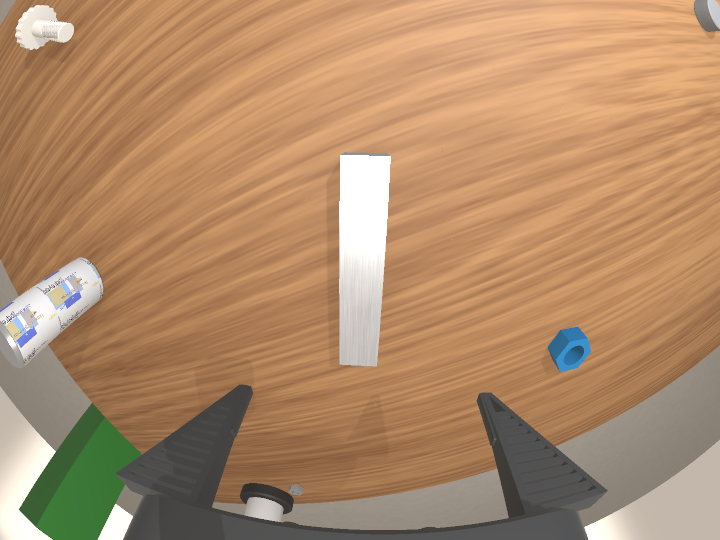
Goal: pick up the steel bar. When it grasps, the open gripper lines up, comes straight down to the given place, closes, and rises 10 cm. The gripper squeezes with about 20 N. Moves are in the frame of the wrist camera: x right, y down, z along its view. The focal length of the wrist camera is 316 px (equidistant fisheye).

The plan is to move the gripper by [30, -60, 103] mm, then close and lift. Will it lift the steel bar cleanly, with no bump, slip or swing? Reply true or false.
true
